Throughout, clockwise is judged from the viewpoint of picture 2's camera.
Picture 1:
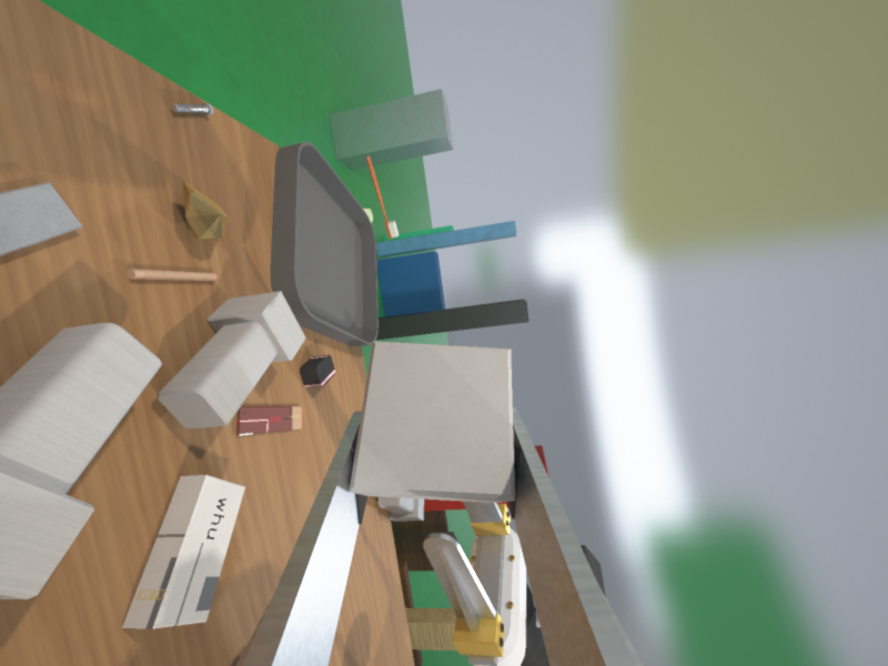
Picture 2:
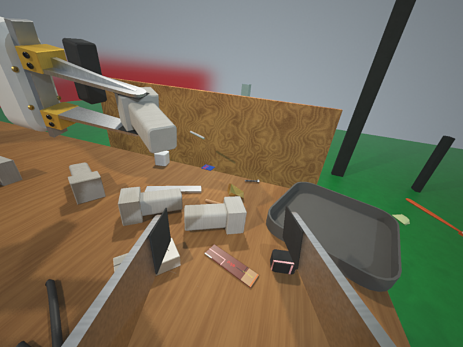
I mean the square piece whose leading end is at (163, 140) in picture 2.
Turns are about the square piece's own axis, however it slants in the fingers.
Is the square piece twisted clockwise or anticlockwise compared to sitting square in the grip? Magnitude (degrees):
anticlockwise, 4.4°
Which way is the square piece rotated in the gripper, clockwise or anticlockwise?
anticlockwise
